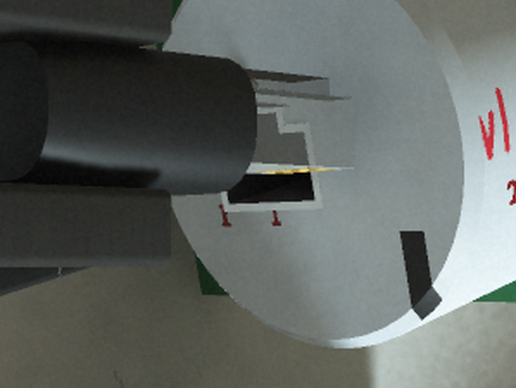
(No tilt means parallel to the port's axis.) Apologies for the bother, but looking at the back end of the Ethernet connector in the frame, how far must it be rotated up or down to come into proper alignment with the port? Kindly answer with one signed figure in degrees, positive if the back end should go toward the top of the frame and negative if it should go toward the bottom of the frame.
-15°
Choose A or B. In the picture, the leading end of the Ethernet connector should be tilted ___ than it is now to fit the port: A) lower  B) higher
B
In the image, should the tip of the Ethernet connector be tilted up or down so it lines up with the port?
up
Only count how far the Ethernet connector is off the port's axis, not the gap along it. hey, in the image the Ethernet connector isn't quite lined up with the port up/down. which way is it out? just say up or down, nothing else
up
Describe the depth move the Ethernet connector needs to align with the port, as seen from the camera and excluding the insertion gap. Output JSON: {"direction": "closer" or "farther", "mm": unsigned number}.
{"direction": "farther", "mm": 11.0}
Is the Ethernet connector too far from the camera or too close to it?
Too close to the camera, by 11.0 mm.
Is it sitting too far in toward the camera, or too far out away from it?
Too far in toward the camera
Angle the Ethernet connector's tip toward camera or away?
away
